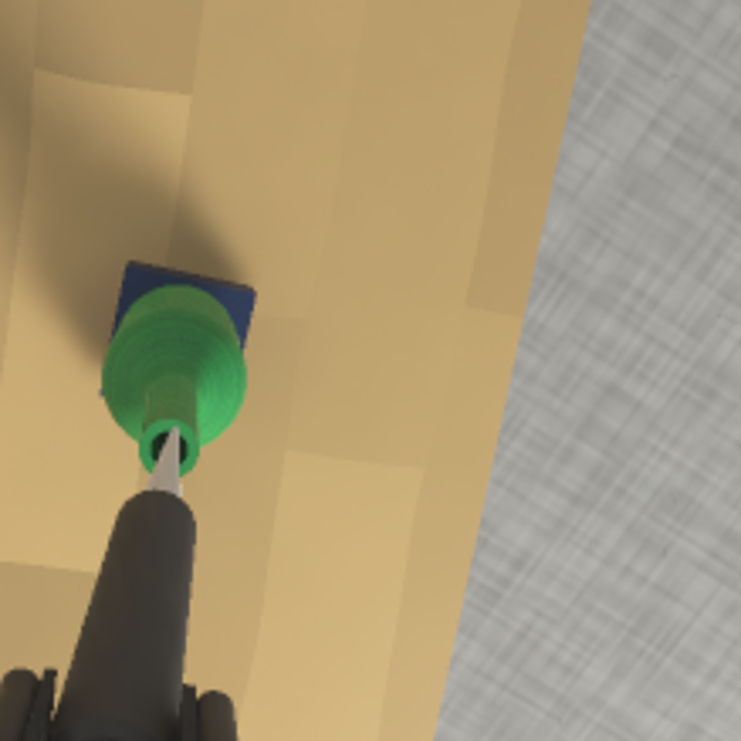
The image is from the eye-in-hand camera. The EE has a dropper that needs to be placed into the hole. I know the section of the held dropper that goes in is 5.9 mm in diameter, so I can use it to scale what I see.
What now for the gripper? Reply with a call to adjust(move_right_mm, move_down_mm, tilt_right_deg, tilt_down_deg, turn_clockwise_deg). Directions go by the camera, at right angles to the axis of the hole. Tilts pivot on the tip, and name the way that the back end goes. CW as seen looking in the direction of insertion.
adjust(-1.1, 5.0, 2, -2, 0)
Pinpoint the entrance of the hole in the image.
[168, 449]
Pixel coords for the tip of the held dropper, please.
[175, 430]
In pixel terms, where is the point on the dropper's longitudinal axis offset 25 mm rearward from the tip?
[167, 468]
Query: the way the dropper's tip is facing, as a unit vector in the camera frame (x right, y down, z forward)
[0.07, -0.30, 0.95]
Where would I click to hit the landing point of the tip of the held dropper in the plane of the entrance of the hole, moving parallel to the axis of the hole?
[175, 420]
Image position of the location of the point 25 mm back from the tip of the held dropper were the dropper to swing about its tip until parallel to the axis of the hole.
[173, 463]
